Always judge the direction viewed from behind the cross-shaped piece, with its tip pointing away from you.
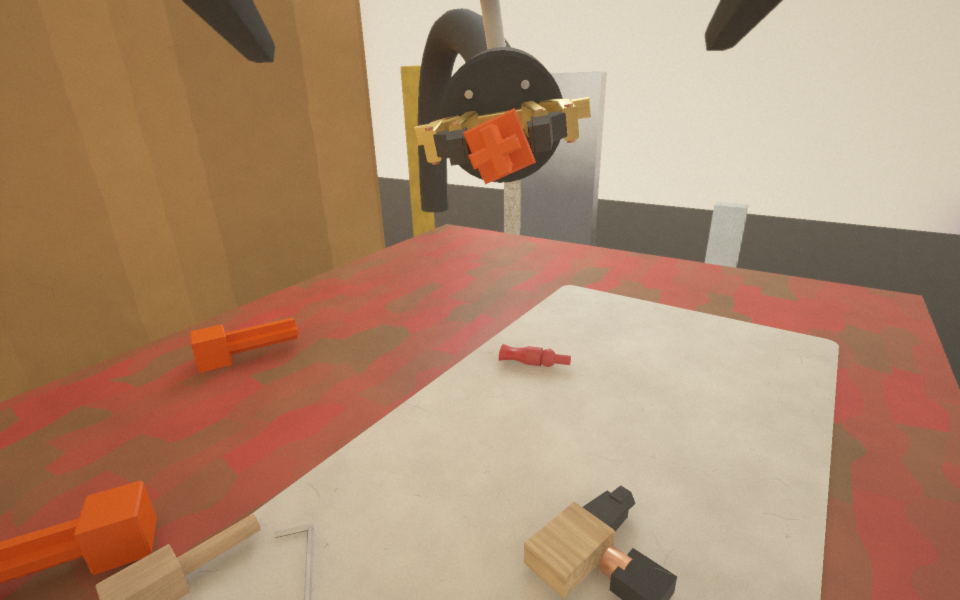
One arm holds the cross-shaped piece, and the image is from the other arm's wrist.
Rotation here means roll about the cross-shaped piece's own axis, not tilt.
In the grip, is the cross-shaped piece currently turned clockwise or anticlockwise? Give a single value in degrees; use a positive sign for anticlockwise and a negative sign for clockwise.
-15
